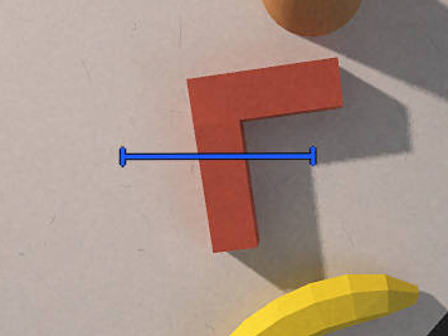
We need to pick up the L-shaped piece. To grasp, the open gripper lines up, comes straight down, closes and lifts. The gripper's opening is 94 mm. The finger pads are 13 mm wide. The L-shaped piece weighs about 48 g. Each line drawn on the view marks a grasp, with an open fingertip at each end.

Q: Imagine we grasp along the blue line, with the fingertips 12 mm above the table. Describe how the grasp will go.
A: It's held firmly, and lifts cleanly.
